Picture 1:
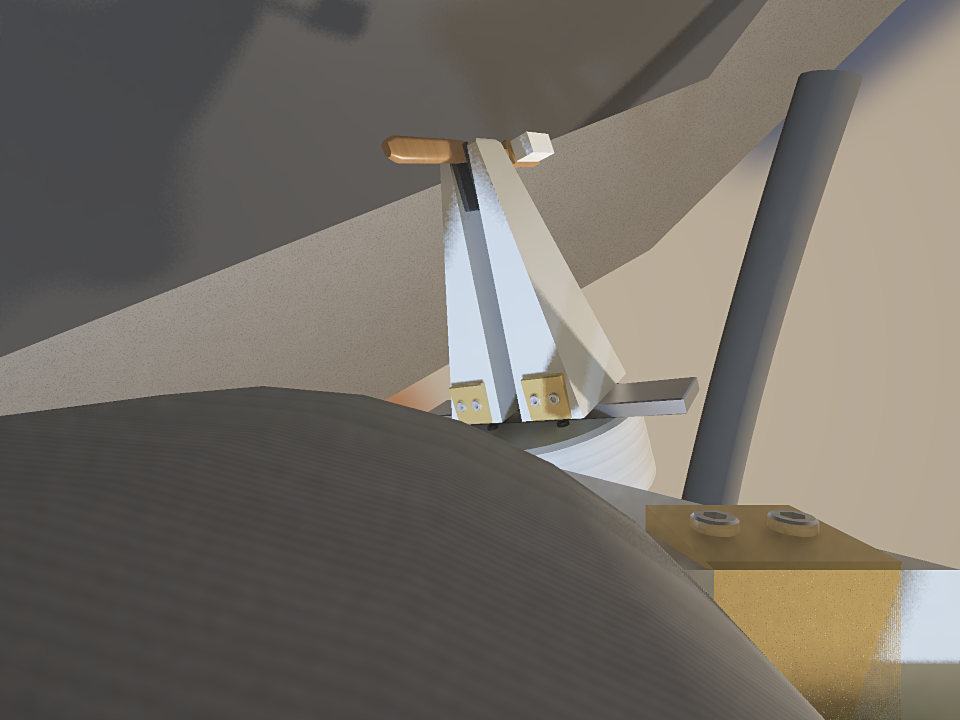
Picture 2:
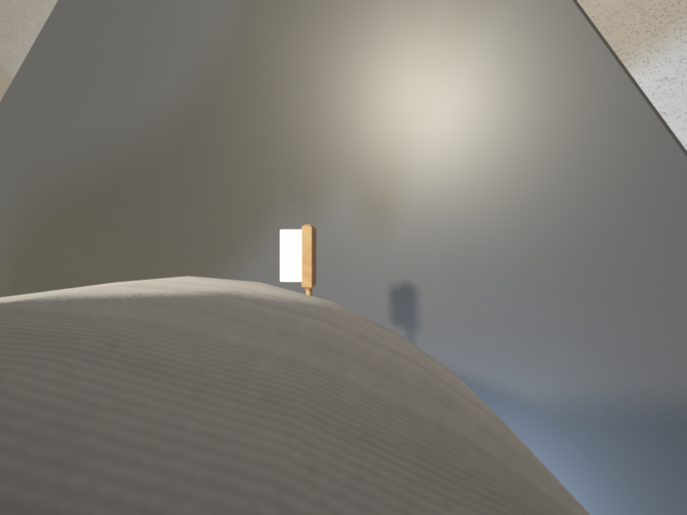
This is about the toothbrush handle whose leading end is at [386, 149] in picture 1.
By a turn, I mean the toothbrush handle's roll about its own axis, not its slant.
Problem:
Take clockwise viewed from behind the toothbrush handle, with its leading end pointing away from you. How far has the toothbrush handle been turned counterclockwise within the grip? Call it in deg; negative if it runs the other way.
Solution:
-4.6
